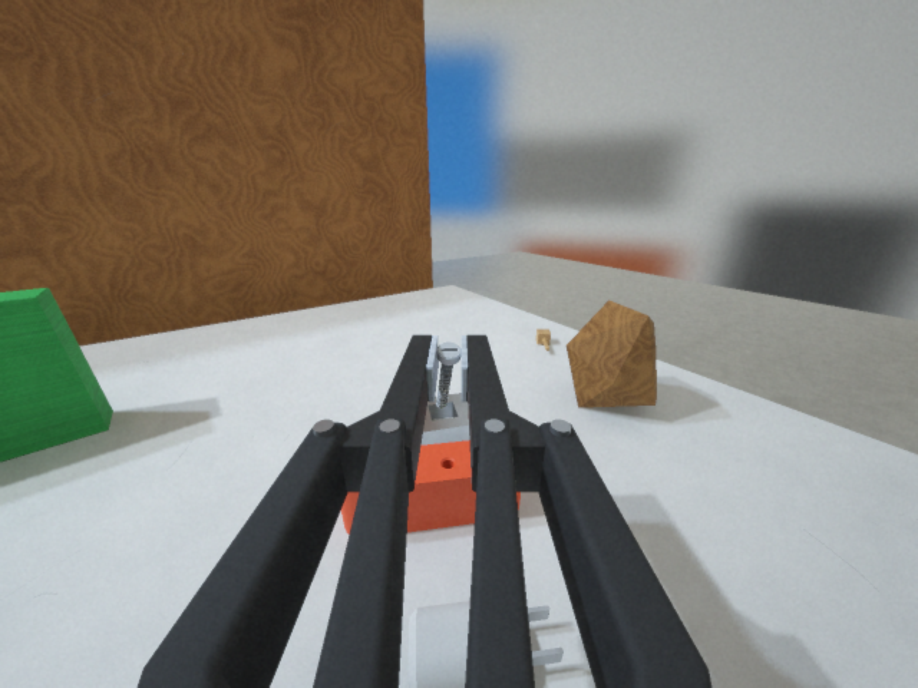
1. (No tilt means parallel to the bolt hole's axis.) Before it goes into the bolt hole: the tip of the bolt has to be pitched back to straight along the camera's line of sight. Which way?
Toward the lens
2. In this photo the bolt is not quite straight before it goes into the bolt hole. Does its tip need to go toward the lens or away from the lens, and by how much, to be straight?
Toward the lens, 21°
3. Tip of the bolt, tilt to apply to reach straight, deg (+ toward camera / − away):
21°
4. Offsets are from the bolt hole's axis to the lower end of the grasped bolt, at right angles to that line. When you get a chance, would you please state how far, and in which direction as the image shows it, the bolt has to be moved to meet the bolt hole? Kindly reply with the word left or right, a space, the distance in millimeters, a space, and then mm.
right 3 mm
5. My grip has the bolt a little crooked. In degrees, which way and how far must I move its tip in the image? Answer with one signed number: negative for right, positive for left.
-6°
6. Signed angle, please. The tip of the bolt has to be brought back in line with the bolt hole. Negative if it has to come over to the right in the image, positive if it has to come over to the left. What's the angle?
-6°
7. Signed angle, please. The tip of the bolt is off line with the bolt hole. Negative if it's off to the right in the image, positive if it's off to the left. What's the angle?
6°
